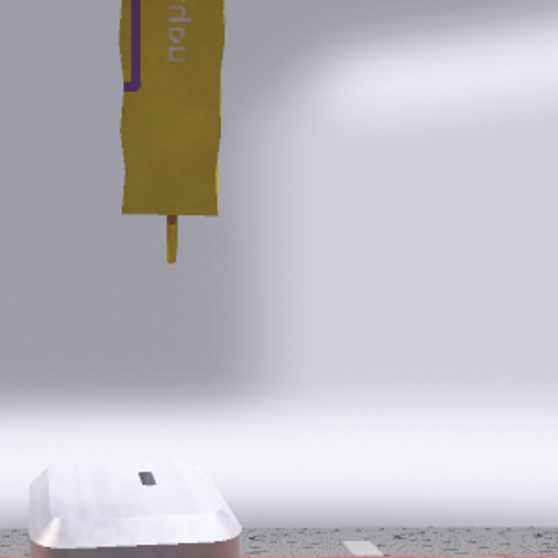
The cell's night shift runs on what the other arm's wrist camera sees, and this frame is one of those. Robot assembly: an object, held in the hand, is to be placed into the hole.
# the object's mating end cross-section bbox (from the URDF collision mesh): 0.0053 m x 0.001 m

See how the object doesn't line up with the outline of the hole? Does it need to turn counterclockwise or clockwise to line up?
counterclockwise

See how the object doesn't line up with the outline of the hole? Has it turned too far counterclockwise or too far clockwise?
clockwise

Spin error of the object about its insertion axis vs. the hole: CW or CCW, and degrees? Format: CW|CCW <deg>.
CW 12

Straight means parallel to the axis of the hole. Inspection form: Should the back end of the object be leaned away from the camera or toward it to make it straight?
The back end should be leaned 18° away from the camera.

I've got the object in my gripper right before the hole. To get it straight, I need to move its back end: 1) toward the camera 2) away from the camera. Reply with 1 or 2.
2

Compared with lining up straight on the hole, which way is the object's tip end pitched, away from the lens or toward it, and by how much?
Away from the lens, 18°

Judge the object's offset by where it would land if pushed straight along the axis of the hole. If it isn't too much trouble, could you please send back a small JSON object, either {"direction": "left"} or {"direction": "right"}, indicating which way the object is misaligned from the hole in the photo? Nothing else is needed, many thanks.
{"direction": "right"}

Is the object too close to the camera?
Yes.

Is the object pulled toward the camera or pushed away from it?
pulled

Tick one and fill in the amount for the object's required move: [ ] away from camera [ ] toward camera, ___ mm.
Away from camera, 8 mm
